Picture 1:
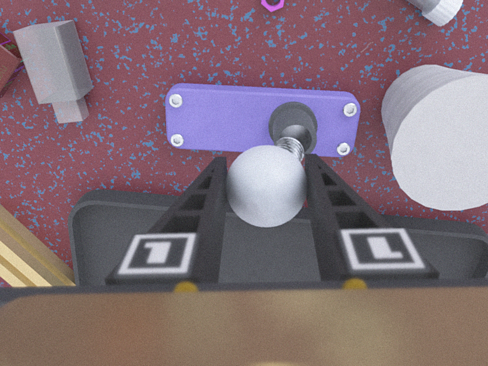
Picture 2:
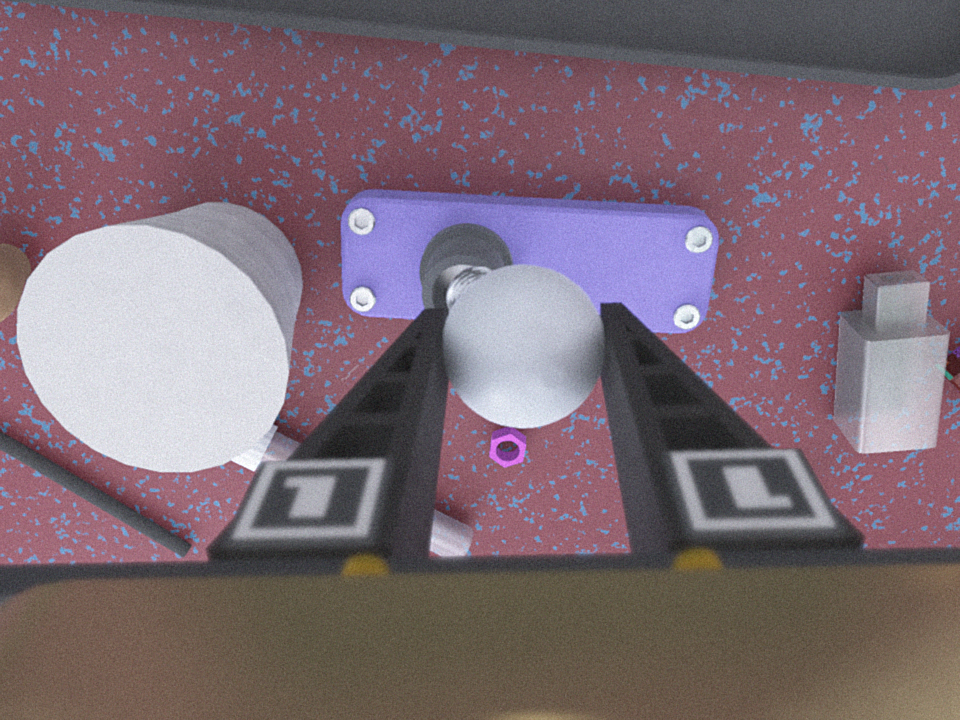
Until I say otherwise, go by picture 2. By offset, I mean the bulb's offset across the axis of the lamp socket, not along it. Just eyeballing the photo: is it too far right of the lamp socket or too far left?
It's too far right.
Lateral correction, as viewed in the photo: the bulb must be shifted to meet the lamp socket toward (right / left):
Left
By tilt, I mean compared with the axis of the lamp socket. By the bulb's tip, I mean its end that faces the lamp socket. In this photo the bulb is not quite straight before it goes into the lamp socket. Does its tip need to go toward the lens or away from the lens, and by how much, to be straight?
Toward the lens, 4°
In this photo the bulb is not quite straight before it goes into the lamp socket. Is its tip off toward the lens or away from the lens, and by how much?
Away from the lens, 4°
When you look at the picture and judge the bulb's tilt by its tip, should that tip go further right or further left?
The tip should go further right.
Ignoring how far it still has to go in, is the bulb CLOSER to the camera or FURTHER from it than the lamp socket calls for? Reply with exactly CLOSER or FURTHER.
CLOSER
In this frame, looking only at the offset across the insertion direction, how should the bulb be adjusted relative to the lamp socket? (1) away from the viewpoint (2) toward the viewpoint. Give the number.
1
